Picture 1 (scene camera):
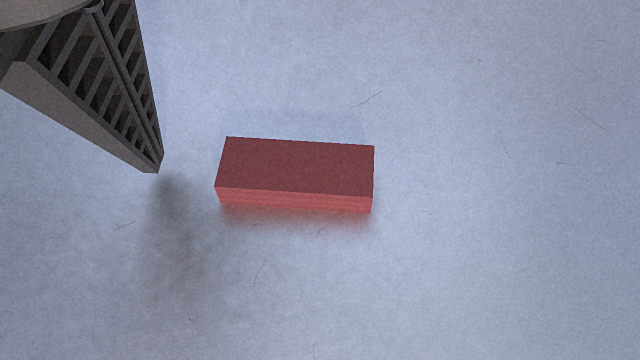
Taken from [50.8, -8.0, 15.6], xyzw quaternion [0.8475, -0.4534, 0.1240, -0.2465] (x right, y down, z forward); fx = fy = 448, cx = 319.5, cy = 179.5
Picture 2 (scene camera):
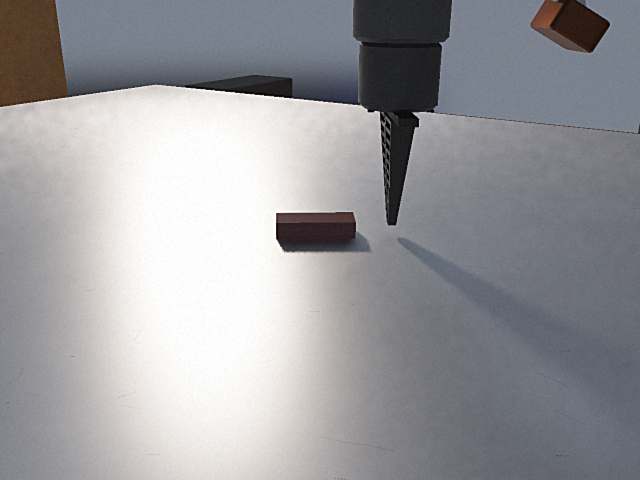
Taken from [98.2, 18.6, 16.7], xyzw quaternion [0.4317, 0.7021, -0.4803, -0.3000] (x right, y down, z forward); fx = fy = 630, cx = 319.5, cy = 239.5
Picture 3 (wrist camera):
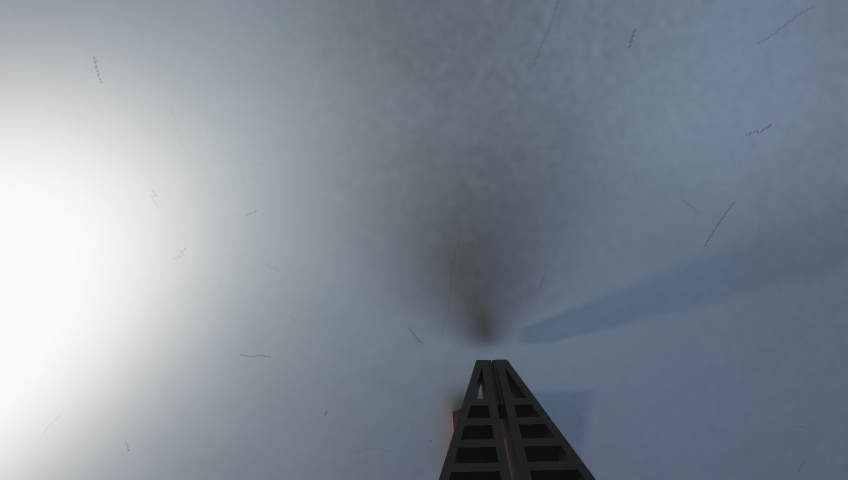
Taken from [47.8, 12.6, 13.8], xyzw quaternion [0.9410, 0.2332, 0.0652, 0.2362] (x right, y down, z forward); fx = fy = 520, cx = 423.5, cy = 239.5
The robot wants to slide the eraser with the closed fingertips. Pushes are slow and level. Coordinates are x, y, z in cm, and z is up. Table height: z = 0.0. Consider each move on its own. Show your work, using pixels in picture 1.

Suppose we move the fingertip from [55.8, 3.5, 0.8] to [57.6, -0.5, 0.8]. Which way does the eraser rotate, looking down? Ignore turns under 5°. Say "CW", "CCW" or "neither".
Center of mass: [297, 174]
Path: [157, 153] to [262, 168]
The line of the push goes through the center of mass.
That leaves almost no lever to turn it.
Answer: neither

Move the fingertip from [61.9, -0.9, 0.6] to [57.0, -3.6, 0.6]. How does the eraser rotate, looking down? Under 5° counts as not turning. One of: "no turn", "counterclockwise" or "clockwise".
Center of mass: [297, 174]
Path: [330, 105] to [319, 220]
Looking along the push, its line passes 1.0 cm left of the center of mass.
Pushing on the left turns it clockwise.
Answer: clockwise

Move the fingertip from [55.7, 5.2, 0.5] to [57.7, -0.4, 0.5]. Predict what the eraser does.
Center of mass: [297, 174]
Path: [129, 141] to [263, 169]
The line of the push goes through the center of mass.
That leaves almost no lever to turn it.
Answer: It slides along with almost no turn.
